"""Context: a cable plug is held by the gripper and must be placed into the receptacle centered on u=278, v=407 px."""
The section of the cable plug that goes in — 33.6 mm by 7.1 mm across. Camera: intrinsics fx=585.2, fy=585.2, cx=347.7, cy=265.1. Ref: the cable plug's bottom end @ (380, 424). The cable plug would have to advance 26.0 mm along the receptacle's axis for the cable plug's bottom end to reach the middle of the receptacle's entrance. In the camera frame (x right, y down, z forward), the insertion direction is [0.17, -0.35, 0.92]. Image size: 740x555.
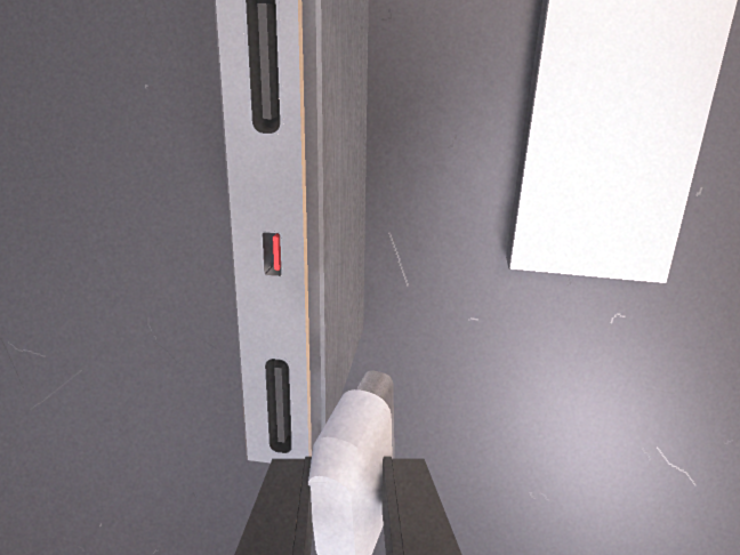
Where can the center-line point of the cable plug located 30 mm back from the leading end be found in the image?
(332, 525)
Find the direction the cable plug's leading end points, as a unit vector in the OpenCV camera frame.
[0.37, -0.47, 0.80]
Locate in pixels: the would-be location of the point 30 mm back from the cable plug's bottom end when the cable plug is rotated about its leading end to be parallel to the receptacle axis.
(362, 515)
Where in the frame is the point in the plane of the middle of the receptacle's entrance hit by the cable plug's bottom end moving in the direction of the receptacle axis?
(391, 369)
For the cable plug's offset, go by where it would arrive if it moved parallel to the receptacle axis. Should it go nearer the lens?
No
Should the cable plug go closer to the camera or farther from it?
Farther
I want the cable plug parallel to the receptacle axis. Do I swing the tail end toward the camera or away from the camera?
toward
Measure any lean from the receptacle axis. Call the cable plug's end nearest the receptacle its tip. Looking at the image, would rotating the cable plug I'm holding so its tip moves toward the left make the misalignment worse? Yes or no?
No
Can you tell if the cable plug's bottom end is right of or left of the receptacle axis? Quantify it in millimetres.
right, 27.6 mm
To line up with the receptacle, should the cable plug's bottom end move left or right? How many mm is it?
left, 27.6 mm
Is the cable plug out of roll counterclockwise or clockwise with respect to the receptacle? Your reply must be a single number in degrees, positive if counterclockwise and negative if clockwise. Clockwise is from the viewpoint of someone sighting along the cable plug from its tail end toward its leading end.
1
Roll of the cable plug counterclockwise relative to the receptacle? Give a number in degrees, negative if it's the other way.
1
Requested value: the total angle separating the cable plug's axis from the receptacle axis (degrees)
15°
